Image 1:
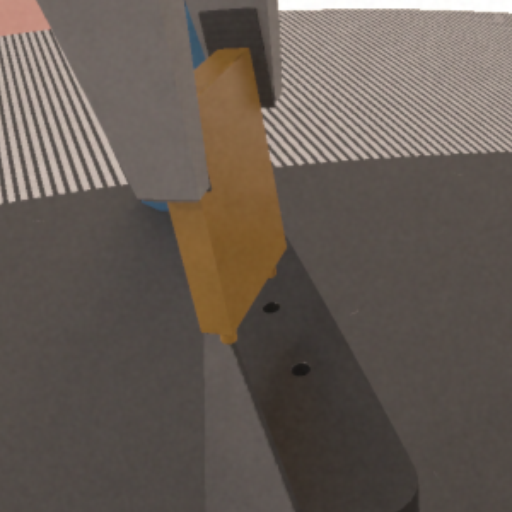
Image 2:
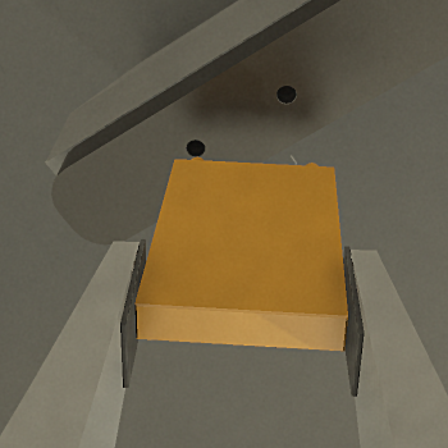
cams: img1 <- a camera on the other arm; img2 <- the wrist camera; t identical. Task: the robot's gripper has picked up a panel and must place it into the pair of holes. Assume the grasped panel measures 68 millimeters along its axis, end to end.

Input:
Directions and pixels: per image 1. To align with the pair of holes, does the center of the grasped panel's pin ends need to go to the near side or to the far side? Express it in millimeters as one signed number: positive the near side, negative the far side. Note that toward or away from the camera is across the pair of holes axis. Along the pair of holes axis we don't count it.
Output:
-0.9

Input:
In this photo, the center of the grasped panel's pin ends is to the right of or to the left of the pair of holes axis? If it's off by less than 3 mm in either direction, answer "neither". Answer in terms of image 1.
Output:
left

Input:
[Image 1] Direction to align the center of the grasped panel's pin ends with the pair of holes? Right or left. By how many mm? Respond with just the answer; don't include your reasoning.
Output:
7.9 mm right

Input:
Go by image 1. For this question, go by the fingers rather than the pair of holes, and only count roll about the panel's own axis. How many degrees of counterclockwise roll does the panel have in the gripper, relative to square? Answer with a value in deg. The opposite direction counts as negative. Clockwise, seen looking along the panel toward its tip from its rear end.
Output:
0

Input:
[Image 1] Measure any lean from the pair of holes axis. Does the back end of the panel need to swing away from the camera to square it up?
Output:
No

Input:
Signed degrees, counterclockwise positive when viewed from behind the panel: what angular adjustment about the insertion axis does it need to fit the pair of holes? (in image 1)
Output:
+35

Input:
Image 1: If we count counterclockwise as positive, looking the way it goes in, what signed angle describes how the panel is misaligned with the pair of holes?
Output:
-35°
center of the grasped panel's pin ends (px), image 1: [250, 306]
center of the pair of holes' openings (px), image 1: [285, 336]
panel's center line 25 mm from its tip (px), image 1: [234, 229]
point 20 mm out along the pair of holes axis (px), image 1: [274, 280]
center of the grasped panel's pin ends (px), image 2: [254, 166]
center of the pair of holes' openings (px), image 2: [240, 122]
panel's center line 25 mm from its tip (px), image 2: [250, 214]
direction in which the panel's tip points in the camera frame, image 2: [0.06, -0.42, 0.90]
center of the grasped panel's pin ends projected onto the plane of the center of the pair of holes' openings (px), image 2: [255, 143]
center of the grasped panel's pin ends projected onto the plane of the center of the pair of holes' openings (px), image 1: [259, 344]

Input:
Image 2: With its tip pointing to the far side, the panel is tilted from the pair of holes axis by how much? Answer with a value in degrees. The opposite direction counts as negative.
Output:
0

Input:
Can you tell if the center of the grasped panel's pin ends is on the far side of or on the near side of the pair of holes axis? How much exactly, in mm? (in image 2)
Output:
6.6 mm to the far side

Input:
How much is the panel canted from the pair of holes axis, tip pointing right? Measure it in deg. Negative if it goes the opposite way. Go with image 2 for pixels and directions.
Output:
2

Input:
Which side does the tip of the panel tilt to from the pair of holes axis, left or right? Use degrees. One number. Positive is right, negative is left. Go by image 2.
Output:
2
